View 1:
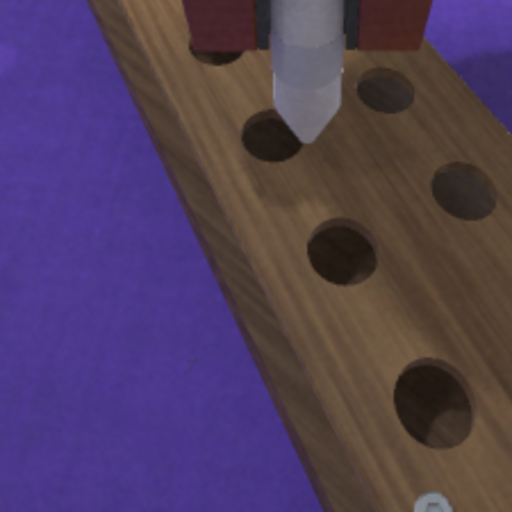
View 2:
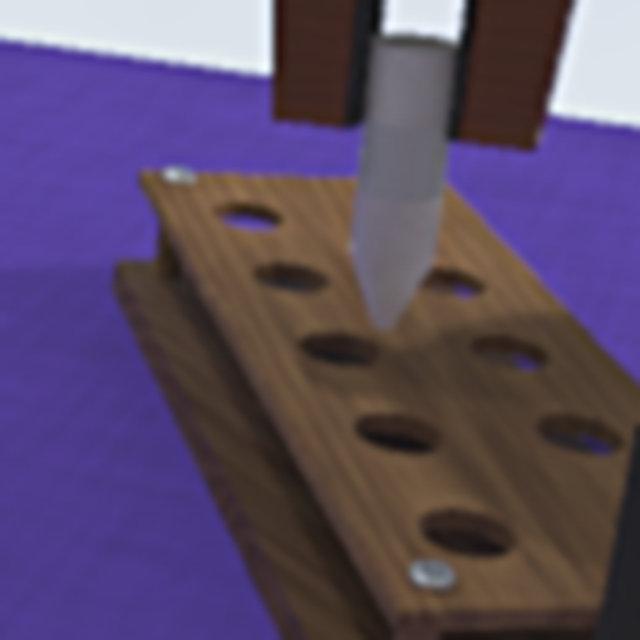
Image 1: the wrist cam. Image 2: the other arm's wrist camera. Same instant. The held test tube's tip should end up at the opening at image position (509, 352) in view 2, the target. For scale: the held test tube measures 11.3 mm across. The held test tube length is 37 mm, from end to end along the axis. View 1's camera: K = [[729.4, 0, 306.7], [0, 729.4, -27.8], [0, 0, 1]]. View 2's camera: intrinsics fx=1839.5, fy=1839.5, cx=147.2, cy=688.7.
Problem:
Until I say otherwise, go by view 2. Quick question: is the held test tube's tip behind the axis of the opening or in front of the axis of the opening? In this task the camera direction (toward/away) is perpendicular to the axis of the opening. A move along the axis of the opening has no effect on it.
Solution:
in front
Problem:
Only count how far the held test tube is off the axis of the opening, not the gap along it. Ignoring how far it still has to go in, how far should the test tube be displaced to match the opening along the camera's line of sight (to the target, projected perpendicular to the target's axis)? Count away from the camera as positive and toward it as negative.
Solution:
+16.1 mm
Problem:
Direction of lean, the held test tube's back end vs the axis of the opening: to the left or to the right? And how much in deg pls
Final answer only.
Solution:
left, 5 degrees
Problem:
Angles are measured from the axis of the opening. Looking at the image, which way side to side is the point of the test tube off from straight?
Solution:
Right
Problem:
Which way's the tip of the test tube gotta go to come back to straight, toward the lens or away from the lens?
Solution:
Away
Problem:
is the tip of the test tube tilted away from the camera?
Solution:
no
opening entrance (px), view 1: (385, 89)
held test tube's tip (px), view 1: (307, 136)
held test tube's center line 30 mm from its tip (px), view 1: (307, 10)
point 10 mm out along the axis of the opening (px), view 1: (393, 56)
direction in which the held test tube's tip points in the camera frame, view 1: [0.00, 0.78, 0.63]
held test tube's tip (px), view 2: (384, 326)
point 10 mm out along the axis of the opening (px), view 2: (525, 286)
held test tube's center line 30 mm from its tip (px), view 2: (410, 99)
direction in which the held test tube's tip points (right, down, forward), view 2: [-0.05, 0.86, 0.51]
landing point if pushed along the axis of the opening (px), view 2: (374, 371)
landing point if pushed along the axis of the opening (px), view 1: (304, 159)
